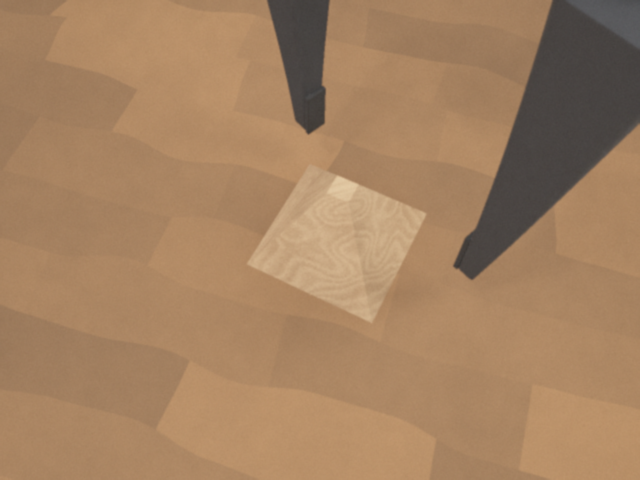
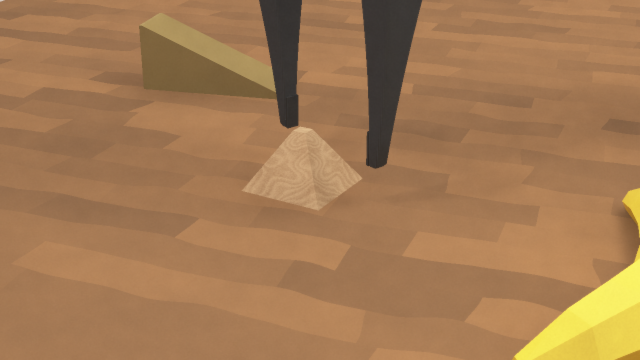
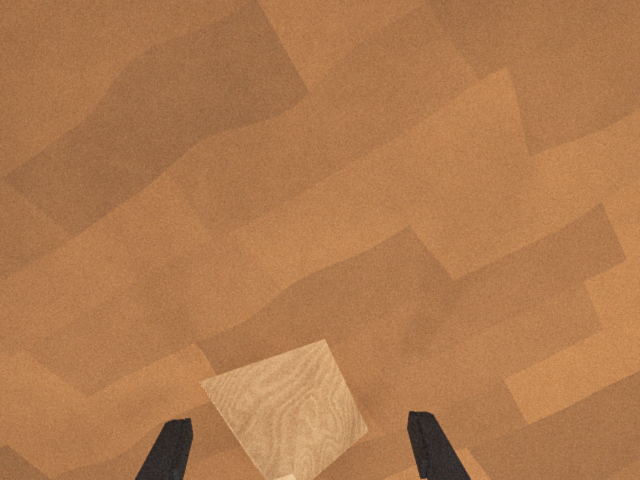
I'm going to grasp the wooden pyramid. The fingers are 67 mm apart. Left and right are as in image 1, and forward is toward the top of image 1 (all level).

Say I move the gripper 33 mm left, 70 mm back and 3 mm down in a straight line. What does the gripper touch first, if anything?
Nothing
